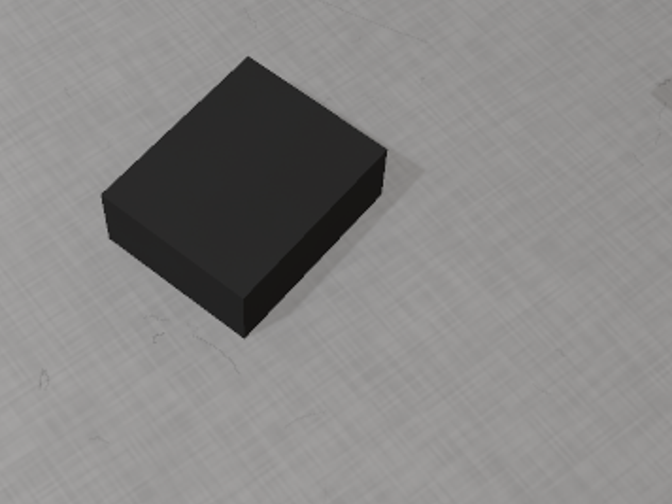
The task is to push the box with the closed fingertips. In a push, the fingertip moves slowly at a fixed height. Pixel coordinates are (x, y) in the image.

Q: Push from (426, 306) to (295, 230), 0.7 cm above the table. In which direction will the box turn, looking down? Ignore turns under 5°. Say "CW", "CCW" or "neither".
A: neither
